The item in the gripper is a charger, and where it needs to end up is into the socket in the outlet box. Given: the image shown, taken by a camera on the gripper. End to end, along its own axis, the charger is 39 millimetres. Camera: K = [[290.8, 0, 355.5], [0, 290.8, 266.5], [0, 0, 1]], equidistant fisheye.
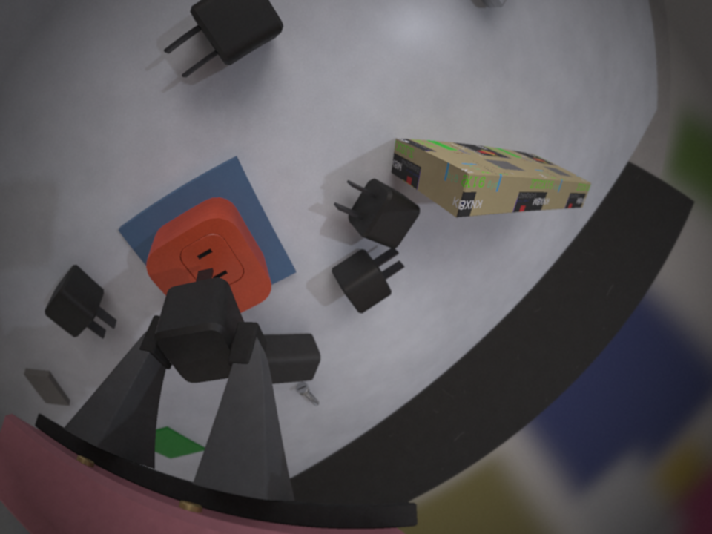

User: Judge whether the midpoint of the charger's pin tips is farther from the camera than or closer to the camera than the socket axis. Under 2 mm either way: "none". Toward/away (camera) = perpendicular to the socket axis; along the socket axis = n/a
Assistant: farther

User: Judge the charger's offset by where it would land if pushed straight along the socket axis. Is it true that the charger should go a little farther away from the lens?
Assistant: No
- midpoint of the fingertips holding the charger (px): (207, 329)
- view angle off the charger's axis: 39°
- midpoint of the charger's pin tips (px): (211, 282)
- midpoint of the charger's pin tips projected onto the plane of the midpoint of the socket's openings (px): (211, 271)

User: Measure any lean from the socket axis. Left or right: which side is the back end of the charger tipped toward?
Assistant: Left

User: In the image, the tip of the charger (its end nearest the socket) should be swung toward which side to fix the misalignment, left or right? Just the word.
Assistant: left
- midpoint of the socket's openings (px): (212, 264)
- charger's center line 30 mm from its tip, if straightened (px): (213, 337)
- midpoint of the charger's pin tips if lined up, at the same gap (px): (212, 275)
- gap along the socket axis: 7.8 mm
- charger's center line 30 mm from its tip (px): (203, 338)

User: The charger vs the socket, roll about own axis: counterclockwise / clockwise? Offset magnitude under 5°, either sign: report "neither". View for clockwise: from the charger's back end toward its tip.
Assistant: clockwise

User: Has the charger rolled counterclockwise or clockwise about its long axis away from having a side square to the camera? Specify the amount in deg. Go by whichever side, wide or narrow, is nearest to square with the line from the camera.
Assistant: counterclockwise, 27°
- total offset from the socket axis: 3.5 mm
